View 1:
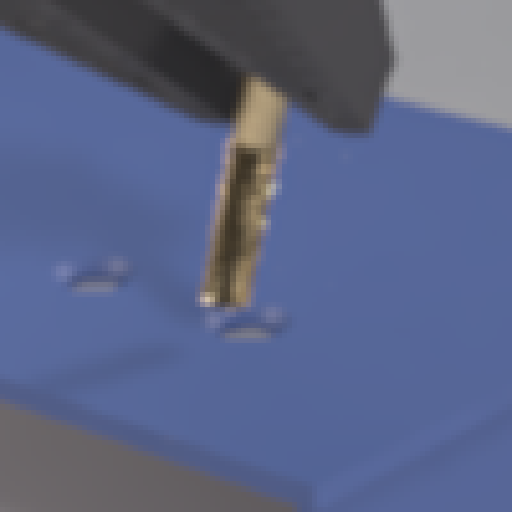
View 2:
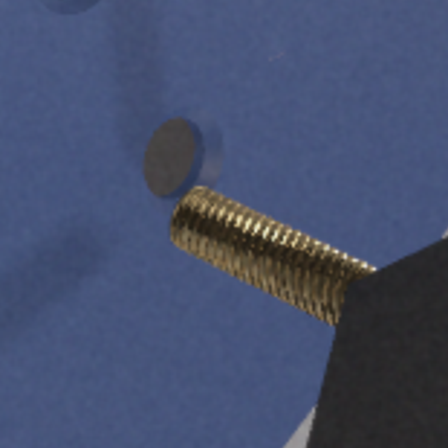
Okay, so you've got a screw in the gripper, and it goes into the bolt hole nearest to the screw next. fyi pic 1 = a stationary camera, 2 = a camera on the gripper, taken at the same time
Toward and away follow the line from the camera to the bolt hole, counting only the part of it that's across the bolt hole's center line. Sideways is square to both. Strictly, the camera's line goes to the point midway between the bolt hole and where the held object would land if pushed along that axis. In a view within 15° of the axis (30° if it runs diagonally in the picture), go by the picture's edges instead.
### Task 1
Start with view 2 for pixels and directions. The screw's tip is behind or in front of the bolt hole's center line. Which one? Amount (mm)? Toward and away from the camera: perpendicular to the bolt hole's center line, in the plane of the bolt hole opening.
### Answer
in front, 1.6 mm
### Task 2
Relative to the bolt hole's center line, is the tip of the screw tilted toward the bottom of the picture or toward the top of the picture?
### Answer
up
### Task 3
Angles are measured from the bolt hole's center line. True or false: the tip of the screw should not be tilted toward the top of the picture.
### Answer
True
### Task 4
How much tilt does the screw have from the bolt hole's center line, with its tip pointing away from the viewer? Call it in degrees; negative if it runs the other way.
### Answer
-11
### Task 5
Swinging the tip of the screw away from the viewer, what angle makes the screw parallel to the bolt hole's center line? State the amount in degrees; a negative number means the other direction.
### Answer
11
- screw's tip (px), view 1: [225, 298]
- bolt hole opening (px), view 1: [247, 321]
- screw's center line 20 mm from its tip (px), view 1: [261, 112]
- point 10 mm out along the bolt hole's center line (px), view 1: [246, 224]
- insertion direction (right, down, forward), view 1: [-0.01, 0.98, 0.19]
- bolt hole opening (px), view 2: [183, 161]
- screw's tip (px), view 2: [188, 215]
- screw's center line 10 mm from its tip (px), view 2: [294, 267]
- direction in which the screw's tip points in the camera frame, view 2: [-0.77, -0.24, 0.59]
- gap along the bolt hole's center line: 3.9 mm
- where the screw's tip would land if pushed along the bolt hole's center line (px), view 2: [154, 204]
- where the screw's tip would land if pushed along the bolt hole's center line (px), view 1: [225, 336]
